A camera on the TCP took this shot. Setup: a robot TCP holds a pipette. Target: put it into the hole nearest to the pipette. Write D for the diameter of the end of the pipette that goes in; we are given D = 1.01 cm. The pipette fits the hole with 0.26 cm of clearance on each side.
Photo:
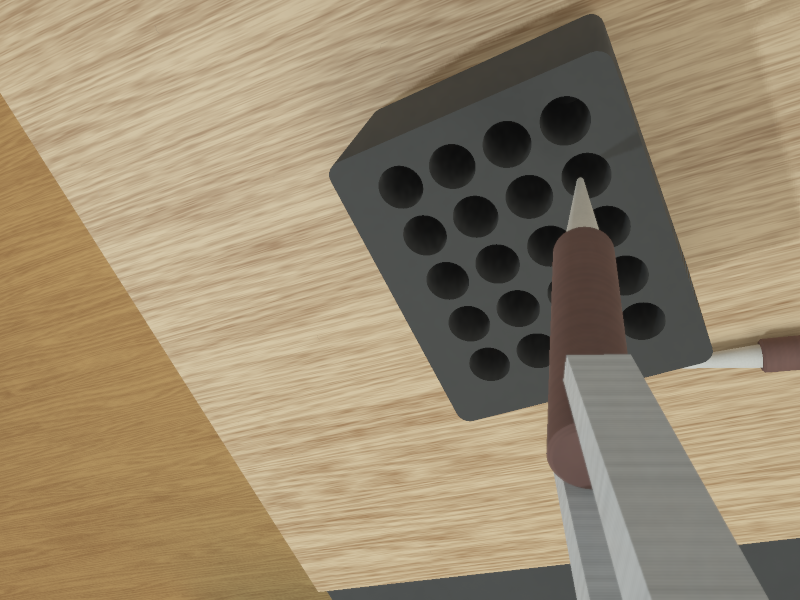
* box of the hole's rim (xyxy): [561, 152, 611, 198]
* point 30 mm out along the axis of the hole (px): (588, 214)

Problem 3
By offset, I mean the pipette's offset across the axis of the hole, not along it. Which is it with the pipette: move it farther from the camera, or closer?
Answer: Move it farther from the camera, 2.8 mm.
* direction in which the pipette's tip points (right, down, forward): [0.19, -0.50, 0.84]
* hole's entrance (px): (586, 176)
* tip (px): (580, 180)
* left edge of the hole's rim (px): (561, 178)
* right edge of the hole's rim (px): (611, 173)
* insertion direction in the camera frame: [0.19, -0.50, 0.84]
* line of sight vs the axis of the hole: 21 deg
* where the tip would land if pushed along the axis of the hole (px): (579, 168)
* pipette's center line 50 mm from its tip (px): (583, 256)
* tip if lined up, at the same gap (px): (587, 188)
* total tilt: 0 deg
